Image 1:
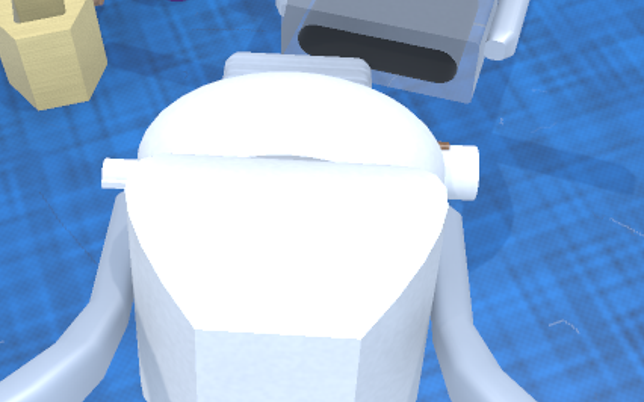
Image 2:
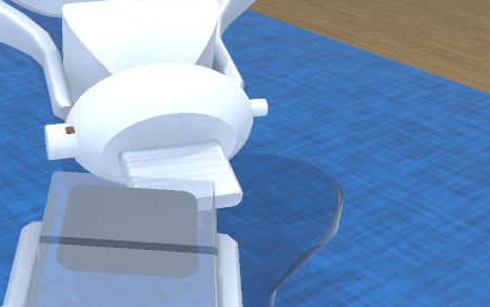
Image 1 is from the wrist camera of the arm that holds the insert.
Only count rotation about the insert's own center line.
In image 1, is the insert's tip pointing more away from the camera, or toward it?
Away

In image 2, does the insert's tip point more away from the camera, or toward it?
Toward
